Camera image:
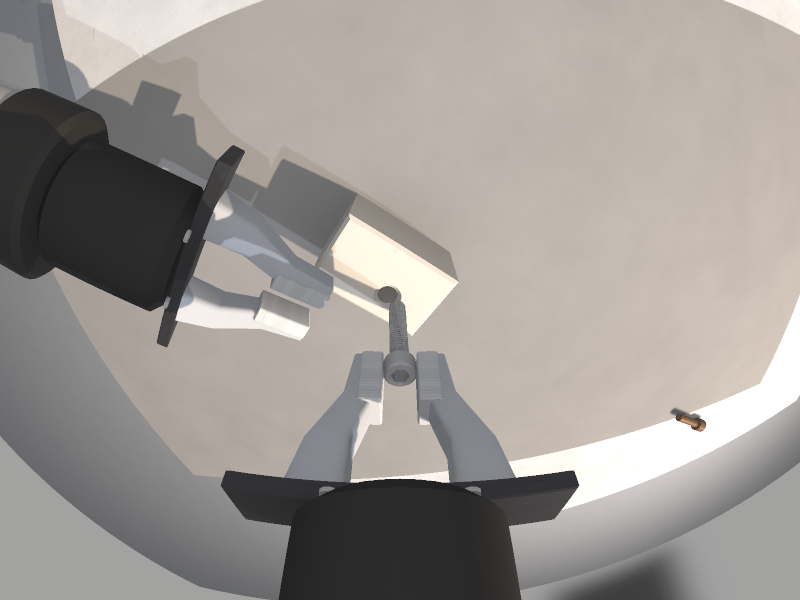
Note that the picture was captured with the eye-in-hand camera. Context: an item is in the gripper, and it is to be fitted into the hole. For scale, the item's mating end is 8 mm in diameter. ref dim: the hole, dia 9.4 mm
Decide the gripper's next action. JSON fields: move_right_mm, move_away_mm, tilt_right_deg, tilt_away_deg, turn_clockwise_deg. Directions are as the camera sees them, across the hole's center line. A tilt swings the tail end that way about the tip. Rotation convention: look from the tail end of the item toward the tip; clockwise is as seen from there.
{"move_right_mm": -4.9, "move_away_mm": -5.5, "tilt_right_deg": -2, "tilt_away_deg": 1, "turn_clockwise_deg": 0}
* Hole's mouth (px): (387, 296)
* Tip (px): (397, 307)
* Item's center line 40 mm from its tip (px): (399, 362)
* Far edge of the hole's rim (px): (387, 305)
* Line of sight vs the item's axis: 32°
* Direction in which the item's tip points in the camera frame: [-0.03, -0.51, 0.86]

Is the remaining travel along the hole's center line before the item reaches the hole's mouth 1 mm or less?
Yes
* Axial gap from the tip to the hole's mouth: 0 mm
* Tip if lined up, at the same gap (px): (387, 297)
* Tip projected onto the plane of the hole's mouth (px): (397, 306)
